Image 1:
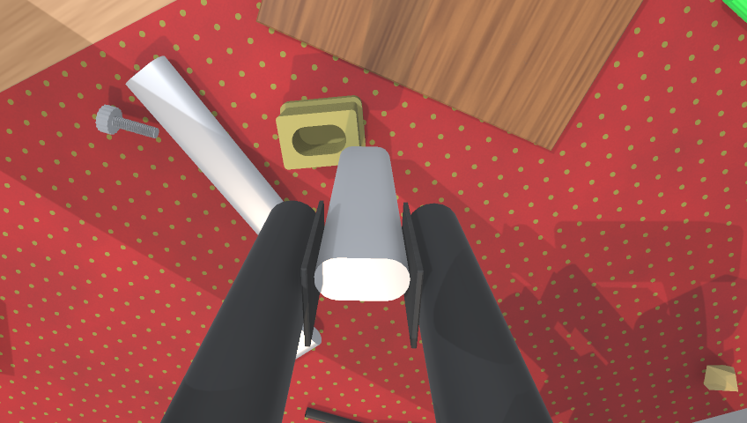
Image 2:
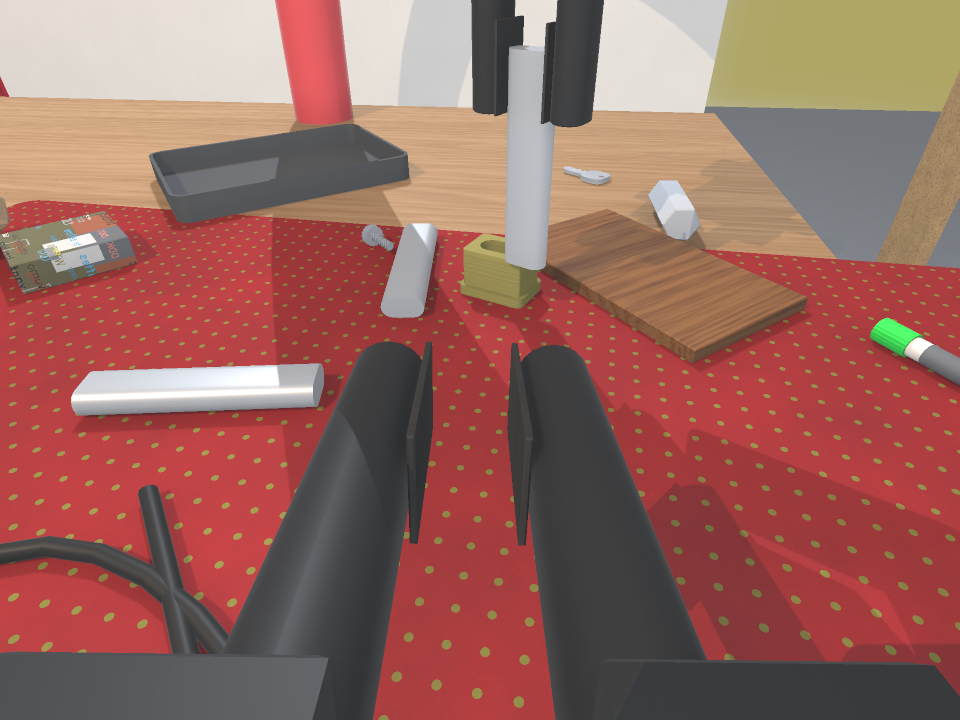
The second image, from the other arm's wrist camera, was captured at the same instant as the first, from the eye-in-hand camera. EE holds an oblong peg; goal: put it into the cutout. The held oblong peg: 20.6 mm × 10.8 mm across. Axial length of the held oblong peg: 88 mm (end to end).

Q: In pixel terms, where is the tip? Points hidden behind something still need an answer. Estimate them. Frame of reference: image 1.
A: (364, 159)
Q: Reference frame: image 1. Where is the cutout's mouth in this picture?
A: (319, 140)
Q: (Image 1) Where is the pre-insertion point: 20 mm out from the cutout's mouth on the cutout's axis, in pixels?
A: (313, 154)
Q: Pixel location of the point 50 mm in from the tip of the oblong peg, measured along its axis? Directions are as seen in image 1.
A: (363, 208)
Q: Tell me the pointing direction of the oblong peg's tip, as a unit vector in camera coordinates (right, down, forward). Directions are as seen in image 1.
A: [0.00, -0.41, 0.91]
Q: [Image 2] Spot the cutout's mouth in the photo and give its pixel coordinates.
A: (501, 247)
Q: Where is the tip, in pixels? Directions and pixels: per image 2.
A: (525, 261)
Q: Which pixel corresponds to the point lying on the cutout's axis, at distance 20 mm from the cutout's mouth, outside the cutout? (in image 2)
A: (501, 207)
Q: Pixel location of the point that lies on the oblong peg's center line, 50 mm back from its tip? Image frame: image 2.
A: (529, 152)
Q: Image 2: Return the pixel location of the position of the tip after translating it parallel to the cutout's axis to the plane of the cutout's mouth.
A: (525, 262)
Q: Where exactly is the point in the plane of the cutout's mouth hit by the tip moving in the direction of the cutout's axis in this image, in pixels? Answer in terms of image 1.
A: (364, 159)
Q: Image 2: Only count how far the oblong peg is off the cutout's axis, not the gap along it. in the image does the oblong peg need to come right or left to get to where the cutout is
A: left
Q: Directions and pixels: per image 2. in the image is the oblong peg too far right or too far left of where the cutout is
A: too far right
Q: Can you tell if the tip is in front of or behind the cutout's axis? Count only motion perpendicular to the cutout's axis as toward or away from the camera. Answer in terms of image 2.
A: in front
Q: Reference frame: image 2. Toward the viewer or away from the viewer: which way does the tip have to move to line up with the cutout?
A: away
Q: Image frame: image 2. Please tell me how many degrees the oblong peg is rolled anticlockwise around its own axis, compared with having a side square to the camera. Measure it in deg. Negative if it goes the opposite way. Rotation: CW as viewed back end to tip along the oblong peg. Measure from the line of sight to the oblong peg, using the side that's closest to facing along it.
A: -31
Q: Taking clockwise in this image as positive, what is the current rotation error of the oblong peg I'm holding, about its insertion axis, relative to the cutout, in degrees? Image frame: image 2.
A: +6°
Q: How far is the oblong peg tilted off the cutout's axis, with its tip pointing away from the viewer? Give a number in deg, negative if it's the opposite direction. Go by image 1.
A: 0
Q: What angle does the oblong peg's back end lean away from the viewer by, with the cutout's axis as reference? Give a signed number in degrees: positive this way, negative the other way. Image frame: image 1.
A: 0
